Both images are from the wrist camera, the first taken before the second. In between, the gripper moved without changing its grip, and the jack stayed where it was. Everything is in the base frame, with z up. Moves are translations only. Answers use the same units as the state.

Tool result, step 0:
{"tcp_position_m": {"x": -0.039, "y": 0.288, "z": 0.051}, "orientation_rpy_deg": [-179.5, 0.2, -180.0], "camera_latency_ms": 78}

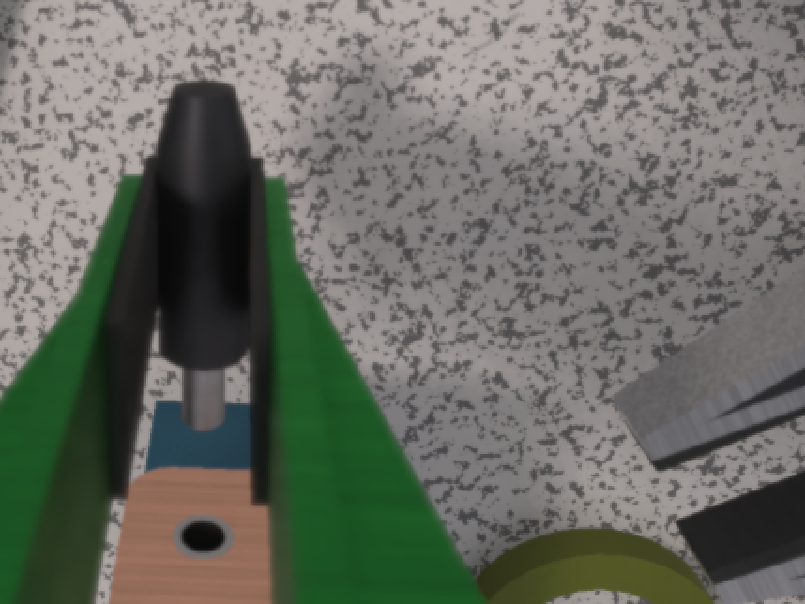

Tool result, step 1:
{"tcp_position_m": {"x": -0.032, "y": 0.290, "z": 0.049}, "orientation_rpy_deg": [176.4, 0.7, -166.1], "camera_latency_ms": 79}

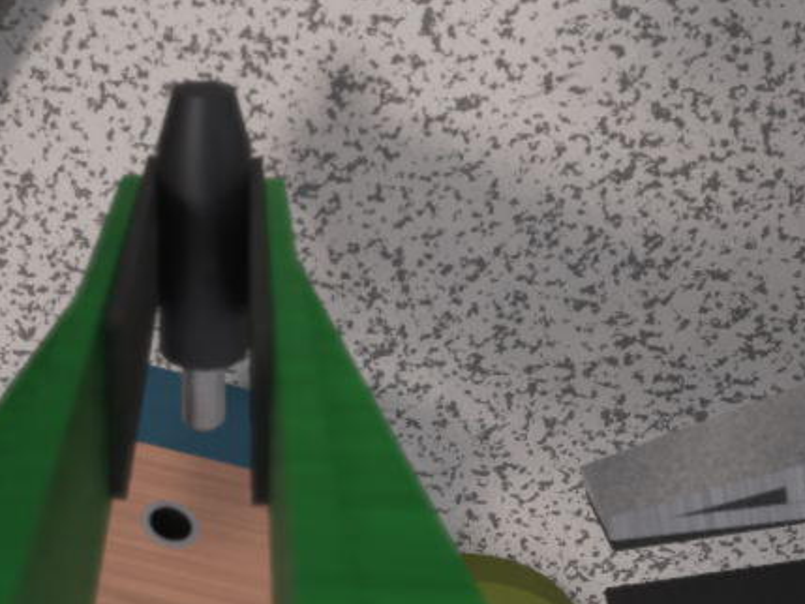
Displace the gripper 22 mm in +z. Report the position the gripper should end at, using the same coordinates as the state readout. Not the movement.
{"x": -0.032, "y": 0.290, "z": 0.071}

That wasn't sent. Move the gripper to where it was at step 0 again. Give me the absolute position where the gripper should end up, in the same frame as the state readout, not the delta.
{"x": -0.039, "y": 0.288, "z": 0.051}
